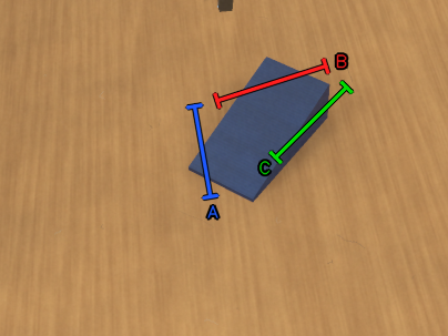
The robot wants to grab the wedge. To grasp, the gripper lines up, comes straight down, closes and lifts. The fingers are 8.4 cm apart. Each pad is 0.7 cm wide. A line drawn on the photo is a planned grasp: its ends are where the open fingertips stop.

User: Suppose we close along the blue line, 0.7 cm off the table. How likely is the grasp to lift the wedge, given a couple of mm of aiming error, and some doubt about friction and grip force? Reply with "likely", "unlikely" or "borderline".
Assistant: unlikely
